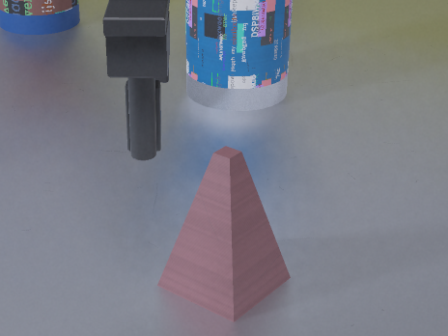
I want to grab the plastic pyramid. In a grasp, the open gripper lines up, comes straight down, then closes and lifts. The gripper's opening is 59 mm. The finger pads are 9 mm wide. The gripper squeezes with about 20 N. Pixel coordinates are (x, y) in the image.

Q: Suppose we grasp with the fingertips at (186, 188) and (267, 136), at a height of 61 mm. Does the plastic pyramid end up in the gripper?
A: Yes
